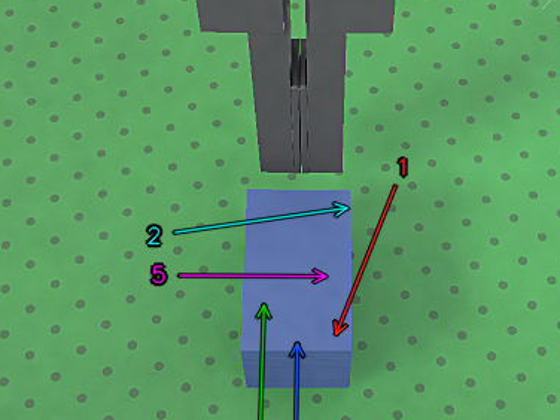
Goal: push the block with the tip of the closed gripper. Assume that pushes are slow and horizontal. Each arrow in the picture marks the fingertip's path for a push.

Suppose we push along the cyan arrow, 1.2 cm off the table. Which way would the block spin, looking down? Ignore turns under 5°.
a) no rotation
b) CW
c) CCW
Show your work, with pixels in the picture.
The push goes from (174, 232) to (347, 208).
In the picture, it goes mostly right.
The center of mass is at (298, 289).
The push's line passes above the center of mass.
Pushing right, above the center of mass, turns it clockwise.
Answer: b
